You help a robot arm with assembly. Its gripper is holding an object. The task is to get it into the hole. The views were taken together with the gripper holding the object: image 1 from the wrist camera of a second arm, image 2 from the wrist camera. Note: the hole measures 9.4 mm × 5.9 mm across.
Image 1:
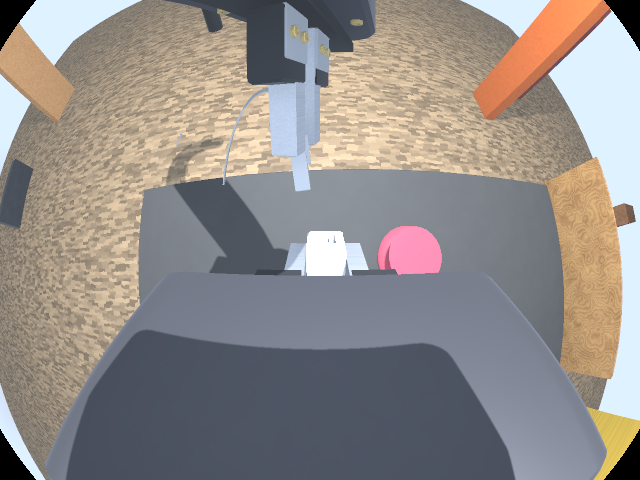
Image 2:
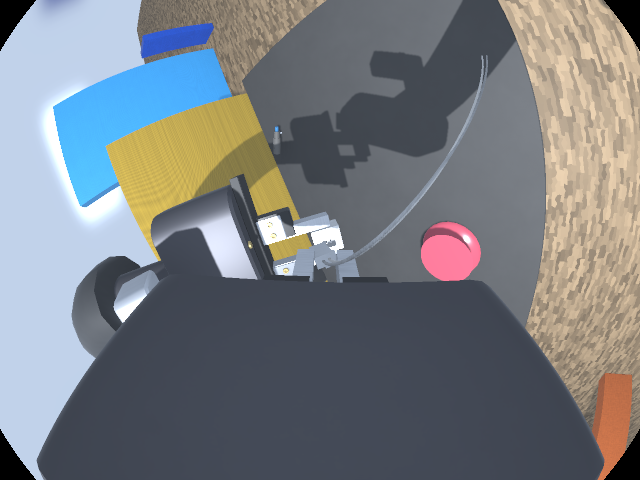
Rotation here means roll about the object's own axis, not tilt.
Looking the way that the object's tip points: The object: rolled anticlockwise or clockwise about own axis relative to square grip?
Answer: anticlockwise
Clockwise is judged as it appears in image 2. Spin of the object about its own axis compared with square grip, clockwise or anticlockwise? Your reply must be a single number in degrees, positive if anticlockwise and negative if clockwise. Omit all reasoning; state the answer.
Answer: 19
